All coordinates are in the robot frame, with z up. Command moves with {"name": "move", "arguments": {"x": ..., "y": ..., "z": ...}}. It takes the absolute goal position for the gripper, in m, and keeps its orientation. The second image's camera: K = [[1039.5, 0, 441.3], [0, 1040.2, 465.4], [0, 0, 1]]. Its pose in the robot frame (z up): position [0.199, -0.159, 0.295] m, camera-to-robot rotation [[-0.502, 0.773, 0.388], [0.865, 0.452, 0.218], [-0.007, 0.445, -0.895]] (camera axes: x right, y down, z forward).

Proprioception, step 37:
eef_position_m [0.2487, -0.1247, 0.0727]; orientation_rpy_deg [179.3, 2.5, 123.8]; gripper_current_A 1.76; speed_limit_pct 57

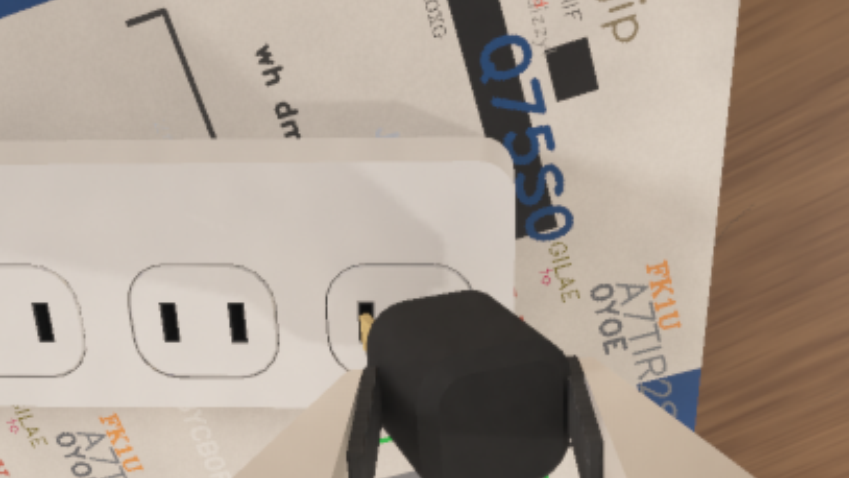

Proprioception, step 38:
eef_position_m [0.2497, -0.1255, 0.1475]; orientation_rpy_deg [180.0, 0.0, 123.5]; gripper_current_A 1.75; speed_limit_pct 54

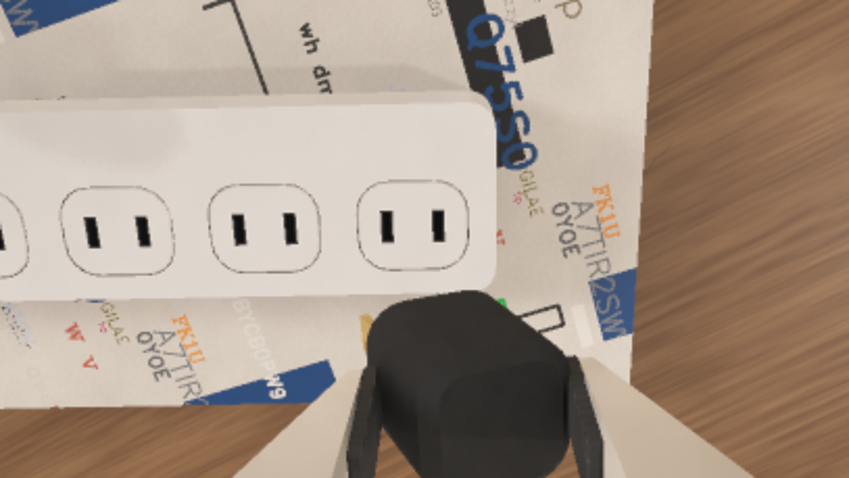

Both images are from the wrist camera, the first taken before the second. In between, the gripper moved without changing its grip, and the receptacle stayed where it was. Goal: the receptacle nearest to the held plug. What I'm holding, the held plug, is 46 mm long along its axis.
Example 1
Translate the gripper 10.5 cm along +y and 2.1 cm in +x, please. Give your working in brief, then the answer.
Now at [0.2497, -0.1255, 0.1475]
Move by [0.0210, 0.1050, 0.0000]
x: 0.2497 + 0.0210 = 0.2707
y: -0.1255 + 0.1050 = -0.0205
z: 0.1475 + 0.0000 = 0.1475
Answer: {"name": "move", "arguments": {"x": 0.2707, "y": -0.0205, "z": 0.1475}}
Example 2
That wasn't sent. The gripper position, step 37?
[0.2487, -0.1247, 0.0727]
